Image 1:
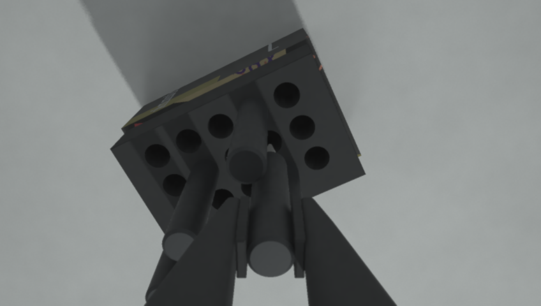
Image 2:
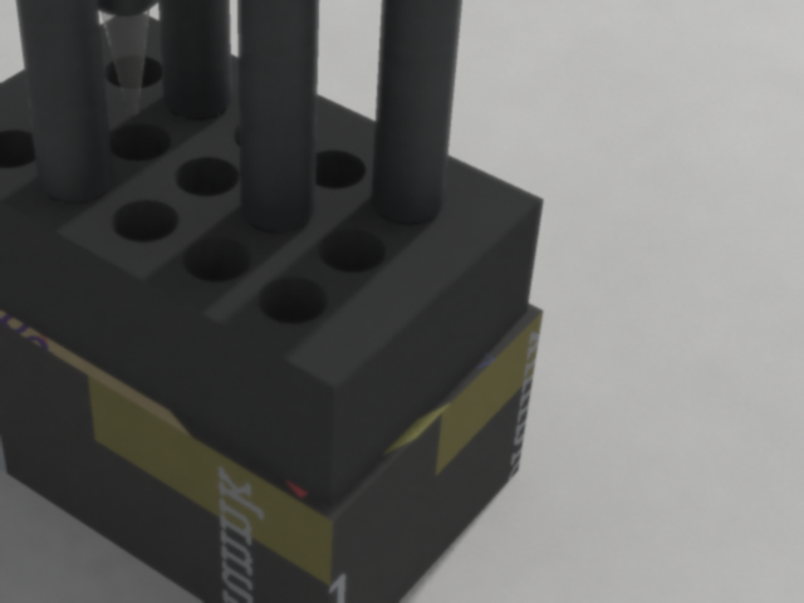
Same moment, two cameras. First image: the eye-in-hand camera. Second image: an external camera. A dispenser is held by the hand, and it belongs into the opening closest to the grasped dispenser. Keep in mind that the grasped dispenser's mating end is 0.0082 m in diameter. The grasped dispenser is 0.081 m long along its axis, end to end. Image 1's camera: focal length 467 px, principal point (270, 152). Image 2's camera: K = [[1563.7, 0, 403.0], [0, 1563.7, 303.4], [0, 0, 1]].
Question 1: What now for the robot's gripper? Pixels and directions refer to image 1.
It's lined up and straight, so push it straight in.
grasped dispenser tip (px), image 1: (270, 145)
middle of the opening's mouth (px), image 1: (269, 142)
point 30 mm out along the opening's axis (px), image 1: (269, 170)
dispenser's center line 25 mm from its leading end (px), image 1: (270, 169)
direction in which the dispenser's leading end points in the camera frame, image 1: [0.00, -0.35, 0.94]
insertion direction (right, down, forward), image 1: [0.00, -0.35, 0.94]
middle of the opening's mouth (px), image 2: (139, 142)
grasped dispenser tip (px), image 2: (132, 112)
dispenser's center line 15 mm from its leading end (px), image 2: (127, 34)
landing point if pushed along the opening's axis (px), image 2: (135, 142)
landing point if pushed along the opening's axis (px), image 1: (270, 141)
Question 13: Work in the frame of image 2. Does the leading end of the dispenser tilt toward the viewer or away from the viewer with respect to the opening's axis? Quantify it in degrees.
0°
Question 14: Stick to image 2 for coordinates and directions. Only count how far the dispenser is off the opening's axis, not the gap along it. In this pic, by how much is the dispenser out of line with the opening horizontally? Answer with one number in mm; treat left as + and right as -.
+1 mm
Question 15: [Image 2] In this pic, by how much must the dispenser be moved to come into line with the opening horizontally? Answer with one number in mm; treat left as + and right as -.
-1 mm
